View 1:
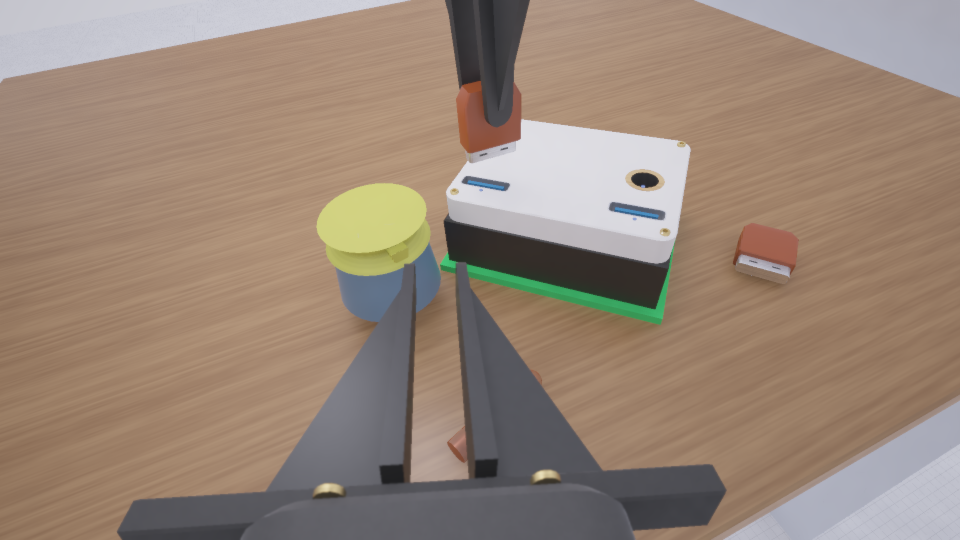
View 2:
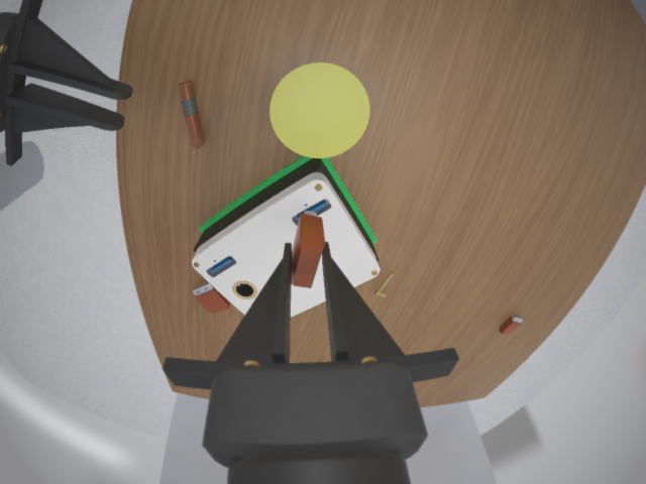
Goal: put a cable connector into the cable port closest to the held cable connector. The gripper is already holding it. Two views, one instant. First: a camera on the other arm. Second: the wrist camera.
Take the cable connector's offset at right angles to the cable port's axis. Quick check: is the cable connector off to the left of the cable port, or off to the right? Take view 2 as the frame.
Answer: It's off to the left.
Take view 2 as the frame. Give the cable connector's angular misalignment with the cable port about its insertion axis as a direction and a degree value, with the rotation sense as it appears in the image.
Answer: anticlockwise 44 deg
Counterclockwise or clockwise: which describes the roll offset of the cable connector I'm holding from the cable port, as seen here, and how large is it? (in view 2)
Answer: Counterclockwise, 44°.
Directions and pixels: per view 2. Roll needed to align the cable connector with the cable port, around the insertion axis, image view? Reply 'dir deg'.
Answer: cw 44
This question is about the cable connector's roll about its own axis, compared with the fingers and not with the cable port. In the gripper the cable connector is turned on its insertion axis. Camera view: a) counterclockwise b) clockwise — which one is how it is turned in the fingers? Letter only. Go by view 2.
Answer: b
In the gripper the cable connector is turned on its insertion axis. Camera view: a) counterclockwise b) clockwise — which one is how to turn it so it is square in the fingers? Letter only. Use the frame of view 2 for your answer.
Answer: a
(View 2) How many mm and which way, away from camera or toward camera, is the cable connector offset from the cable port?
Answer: 2.0 mm away from the camera.
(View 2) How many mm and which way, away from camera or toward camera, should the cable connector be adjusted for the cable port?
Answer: 2.0 mm toward the camera.
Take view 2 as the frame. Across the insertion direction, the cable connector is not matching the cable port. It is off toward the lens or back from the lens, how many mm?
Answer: Back from the lens, 2.0 mm.
